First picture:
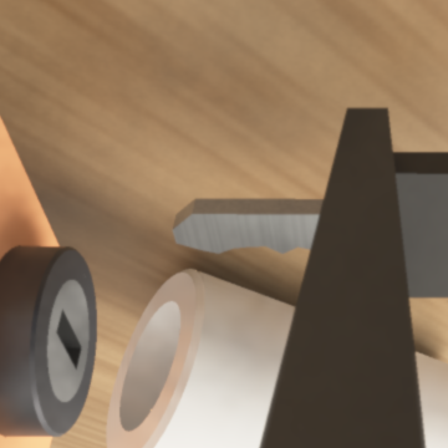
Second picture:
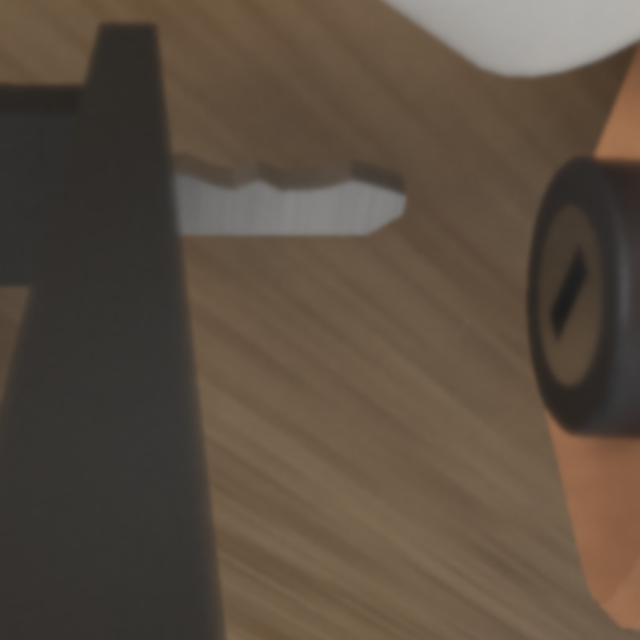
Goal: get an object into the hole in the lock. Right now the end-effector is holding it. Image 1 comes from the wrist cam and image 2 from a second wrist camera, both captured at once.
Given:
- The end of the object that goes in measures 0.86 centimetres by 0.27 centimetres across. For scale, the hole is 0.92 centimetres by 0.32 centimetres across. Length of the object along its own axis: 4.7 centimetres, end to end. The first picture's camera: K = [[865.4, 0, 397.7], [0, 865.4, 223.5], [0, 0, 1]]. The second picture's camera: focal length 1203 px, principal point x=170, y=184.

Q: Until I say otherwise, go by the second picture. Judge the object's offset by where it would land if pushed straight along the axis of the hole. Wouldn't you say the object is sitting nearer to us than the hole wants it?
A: No
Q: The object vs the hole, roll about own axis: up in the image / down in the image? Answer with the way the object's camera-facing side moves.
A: down
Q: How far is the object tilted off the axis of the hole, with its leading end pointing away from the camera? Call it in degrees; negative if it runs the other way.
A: -0.9
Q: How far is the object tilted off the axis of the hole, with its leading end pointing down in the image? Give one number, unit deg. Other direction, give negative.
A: -2.1
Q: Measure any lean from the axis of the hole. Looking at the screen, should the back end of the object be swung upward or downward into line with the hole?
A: upward
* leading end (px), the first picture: x=176, y=228
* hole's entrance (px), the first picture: x=69, y=340
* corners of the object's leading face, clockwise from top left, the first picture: x=176, y=214, x=179, y=227, x=176, y=243, x=172, y=230
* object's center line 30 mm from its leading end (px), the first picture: x=410, y=230
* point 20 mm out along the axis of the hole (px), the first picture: x=236, y=342
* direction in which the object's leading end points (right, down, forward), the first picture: [-1.00, -0.01, 0.00]
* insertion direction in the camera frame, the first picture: [-1.00, -0.02, -0.04]
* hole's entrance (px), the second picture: x=568, y=294
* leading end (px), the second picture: x=402, y=194
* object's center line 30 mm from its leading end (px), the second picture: x=75, y=192
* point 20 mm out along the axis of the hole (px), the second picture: x=323, y=284
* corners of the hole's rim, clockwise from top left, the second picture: x=580, y=242, x=589, y=273, x=557, y=345, x=549, y=314
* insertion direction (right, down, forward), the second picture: [1.00, 0.04, 0.01]
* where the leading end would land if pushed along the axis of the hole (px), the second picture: x=524, y=199
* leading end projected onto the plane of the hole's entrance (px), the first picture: x=86, y=227
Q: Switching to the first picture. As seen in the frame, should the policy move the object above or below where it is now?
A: Below
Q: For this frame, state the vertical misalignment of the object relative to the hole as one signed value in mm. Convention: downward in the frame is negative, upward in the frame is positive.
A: +14 mm
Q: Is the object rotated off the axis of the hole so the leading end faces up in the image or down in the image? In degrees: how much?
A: down, 0.4°
